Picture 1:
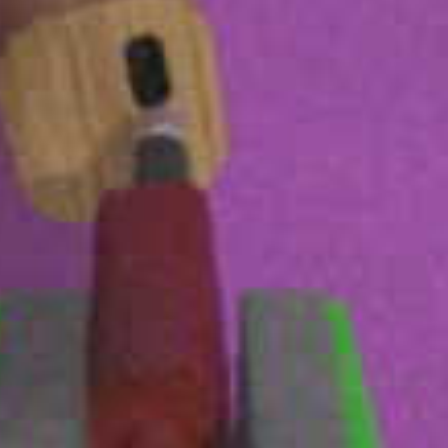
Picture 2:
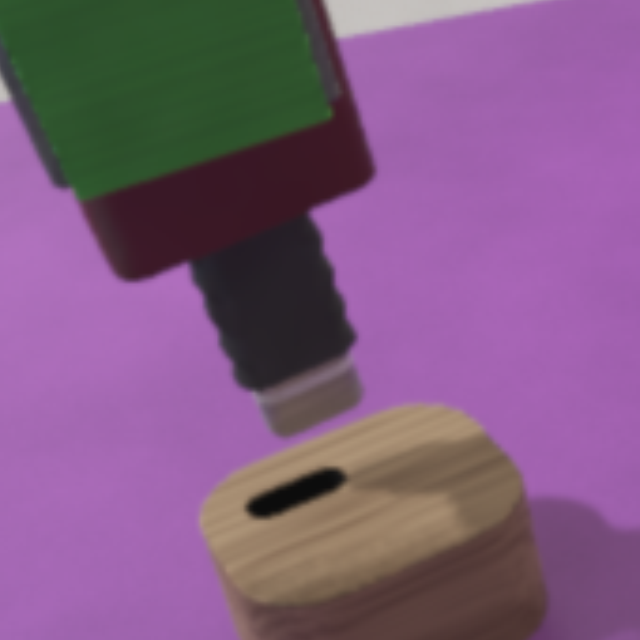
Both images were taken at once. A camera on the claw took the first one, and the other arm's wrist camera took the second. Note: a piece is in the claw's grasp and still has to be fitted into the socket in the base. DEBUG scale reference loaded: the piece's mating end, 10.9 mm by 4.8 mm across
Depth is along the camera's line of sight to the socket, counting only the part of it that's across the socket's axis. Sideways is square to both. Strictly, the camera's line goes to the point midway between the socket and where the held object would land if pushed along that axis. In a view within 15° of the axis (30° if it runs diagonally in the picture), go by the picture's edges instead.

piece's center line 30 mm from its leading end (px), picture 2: (233, 194)
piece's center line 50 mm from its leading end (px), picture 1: (164, 428)
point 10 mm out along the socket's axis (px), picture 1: (162, 117)
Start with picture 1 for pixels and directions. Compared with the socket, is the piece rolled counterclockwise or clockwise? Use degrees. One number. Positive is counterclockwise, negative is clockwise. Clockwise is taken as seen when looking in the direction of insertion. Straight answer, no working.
-3
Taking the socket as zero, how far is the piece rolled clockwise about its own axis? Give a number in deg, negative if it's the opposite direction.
3
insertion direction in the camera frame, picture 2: [0.09, 0.81, 0.58]
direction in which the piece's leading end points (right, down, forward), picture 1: [0.00, -0.51, 0.86]
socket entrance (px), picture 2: (296, 492)
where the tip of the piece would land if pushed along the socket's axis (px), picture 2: (335, 477)
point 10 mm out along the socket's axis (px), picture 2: (274, 418)
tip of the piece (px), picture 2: (316, 409)
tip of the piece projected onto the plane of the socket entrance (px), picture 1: (151, 101)
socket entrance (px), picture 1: (147, 72)
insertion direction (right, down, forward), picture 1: [-0.18, -0.56, 0.81]
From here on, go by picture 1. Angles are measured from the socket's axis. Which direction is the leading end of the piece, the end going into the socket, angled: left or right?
right
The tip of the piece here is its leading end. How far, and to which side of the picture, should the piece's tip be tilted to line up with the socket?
9° to the left
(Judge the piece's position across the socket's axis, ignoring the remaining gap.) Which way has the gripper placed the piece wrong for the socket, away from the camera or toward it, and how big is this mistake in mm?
Away from the camera, 4.4 mm.
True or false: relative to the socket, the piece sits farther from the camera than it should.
True
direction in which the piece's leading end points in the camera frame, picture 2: [0.09, 0.68, 0.73]
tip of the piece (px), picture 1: (164, 143)
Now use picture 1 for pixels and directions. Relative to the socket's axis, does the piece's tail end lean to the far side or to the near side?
near side
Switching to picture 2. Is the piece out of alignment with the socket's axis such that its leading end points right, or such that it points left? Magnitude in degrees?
right, 4°
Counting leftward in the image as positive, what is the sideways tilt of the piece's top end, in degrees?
4°
